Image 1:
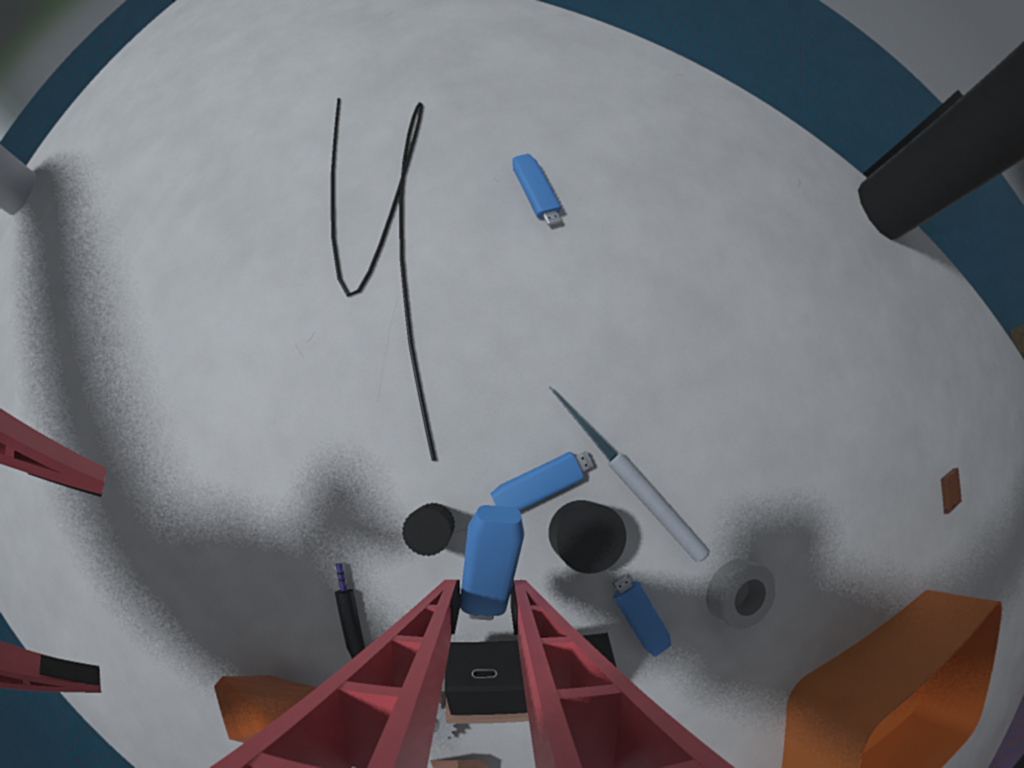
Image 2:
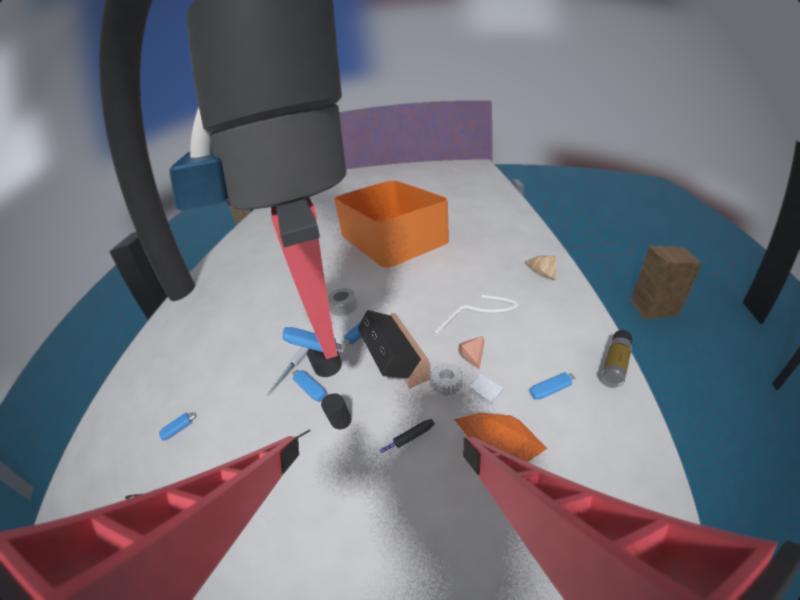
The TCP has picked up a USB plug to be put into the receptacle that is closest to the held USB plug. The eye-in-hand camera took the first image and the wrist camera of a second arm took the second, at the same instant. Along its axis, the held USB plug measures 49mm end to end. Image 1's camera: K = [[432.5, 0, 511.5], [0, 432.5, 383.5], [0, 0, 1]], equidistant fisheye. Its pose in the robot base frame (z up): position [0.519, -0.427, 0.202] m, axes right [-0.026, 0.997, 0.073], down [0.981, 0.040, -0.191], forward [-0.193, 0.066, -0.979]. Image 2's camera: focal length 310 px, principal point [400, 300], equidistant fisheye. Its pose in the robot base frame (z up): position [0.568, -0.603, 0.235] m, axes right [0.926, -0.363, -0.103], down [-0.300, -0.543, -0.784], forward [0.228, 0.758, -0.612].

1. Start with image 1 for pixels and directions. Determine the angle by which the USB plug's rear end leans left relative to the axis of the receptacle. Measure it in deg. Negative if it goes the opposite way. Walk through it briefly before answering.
Leading end at [481, 617]
30 mm back along its center line: [490, 561]
If it were straight, that would be at [478, 560]
The difference has a component of 12.2 px right
At about 3.58 px/mm, that's 12.2 / 3.58 = 3.4 mm
Its rear end leans asin(3.4 / 30) = 7° that way, so its leading end points left
So: -7
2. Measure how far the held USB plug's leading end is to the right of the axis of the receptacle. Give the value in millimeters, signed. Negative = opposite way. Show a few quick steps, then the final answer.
Leading end at [481, 617], receptacle at [484, 673]
Gap along the axis ≈ 36.5 mm
Pushed straight in, it lands at [483, 664]
Its miss has a component of 0.6 px left
Scale that way ≈ 2.6 px/mm
Offset = 0.6 / 2.6 = 0.2 mm
So: -0.2
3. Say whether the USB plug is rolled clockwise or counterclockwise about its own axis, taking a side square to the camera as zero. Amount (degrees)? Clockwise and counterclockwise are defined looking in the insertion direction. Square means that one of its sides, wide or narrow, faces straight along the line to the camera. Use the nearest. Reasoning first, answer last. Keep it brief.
Across its leading end, its midline runs from [468, 616] to [493, 617]
Square to the camera, that would run from [468, 614] to [493, 619]
So it's rolled about 7° counterclockwise
So: counterclockwise, 7°
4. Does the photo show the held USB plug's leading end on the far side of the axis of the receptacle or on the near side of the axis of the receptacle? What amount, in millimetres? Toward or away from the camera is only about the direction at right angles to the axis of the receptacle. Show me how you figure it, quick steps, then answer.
Image 1: leading end at [481, 617], receptacle at [484, 673]
Image 2: leading end at [342, 348], receptacle at [382, 350]
Let g be the gap along the axis, d the offset away from image 1's camera, and s the offset to the right in image 1
s ≈ -0.2 mm
In image 1 it looks 19.3 mm out along the axis: 0.43 g + 0.9 d = 19.3
In image 2 it looks 31.4 mm out along the axis: 0.83 g + 0.32 d + 0.46 s = 31.4
Solving: g = 36.4 mm, d = 4.1 mm
So: far side, 4.1 mm
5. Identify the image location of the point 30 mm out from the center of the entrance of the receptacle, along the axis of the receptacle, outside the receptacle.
[482, 637]
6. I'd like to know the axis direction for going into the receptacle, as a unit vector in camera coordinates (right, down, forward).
[-0.03, 0.90, 0.44]
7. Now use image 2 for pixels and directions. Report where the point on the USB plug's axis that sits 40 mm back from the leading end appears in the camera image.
[294, 336]
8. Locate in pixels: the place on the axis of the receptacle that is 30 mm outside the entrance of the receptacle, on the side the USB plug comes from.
[351, 345]
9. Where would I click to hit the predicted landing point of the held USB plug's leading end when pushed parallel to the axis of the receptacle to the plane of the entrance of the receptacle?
[380, 354]
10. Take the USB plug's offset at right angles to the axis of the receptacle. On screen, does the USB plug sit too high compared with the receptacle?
No
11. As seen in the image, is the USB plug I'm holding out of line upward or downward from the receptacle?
downward
